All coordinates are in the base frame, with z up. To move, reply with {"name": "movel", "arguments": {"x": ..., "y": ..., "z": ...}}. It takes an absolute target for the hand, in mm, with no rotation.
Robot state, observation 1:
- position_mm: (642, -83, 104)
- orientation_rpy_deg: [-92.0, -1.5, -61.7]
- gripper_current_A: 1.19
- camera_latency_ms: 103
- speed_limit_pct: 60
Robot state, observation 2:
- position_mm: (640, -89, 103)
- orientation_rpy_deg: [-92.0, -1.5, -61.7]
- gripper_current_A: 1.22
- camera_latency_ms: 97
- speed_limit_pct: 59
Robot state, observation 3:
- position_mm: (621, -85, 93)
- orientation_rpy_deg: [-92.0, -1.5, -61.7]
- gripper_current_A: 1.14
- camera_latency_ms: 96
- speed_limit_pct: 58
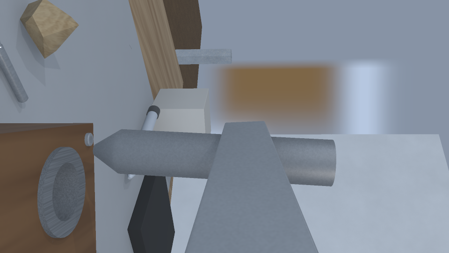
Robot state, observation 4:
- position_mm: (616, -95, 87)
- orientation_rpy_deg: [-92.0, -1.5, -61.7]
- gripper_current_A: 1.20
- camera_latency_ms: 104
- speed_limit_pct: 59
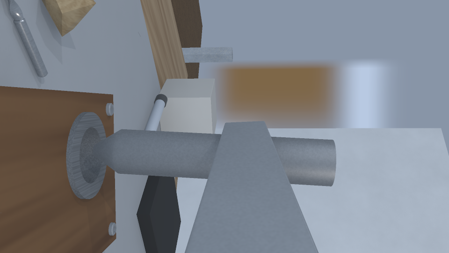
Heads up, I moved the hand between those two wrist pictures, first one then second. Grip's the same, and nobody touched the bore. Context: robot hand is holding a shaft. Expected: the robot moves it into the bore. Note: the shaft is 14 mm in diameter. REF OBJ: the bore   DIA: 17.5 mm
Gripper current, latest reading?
1.20 A
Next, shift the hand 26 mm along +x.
{"name": "movel", "arguments": {"x": 642, "y": -95, "z": 87}}
